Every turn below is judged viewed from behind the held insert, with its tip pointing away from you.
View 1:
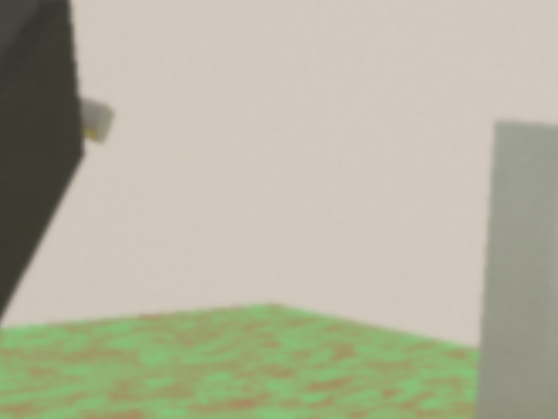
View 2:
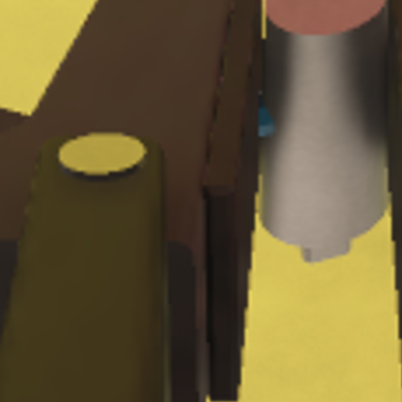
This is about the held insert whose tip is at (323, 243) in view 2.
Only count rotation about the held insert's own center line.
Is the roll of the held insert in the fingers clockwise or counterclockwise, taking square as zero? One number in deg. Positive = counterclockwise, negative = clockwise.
17
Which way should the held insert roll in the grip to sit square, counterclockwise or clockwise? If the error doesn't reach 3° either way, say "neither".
clockwise
